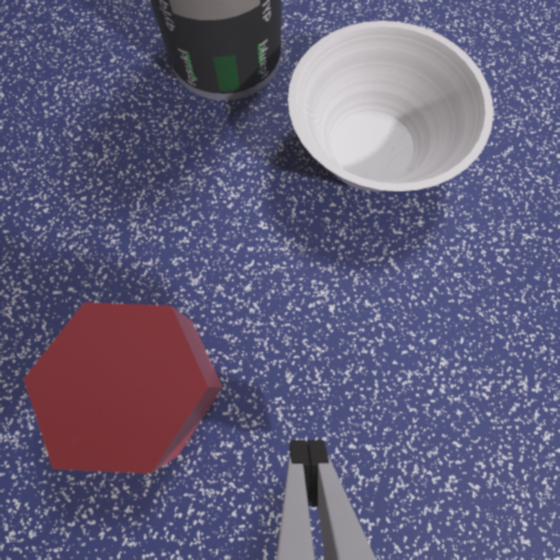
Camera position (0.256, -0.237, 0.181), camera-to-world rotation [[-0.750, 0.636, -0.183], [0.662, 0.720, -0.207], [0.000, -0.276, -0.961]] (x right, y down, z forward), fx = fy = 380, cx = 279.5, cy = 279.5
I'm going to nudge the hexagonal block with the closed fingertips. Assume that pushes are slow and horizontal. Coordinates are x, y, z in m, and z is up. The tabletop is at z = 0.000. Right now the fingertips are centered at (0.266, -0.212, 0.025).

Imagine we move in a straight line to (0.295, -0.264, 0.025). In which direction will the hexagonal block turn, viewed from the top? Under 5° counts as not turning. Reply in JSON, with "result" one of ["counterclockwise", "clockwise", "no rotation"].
{"result": "no rotation"}
